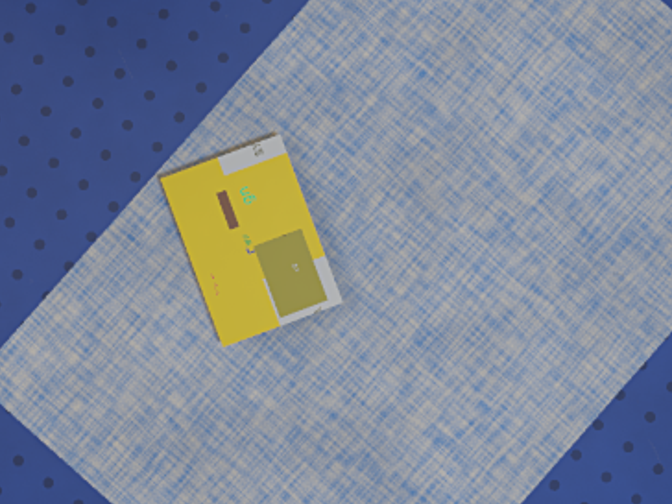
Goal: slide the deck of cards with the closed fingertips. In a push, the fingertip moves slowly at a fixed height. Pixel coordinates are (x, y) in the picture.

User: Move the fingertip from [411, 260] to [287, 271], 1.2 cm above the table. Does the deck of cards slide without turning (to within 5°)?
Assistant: No.
